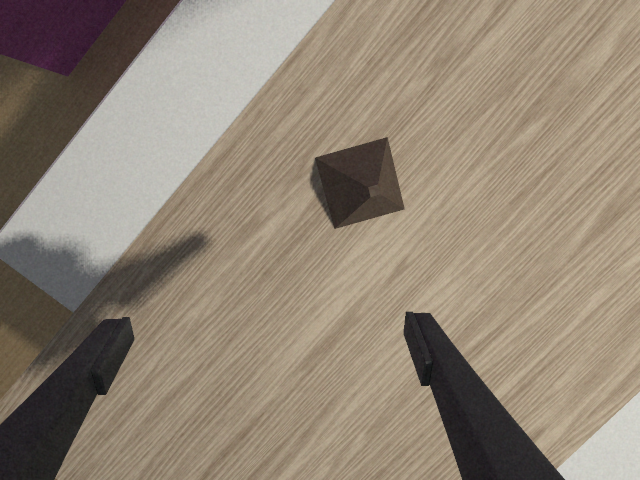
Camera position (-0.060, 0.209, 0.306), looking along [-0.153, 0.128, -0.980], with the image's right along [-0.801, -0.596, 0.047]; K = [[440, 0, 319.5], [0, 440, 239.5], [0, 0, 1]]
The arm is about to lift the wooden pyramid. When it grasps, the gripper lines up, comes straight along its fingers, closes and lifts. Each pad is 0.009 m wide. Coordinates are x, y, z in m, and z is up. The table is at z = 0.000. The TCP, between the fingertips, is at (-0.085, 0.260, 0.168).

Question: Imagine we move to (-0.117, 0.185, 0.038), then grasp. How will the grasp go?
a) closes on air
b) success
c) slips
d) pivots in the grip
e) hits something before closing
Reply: b

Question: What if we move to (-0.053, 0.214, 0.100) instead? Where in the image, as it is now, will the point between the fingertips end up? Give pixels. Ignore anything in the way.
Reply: (280, 152)

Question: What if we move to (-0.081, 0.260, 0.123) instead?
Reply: (269, 279)
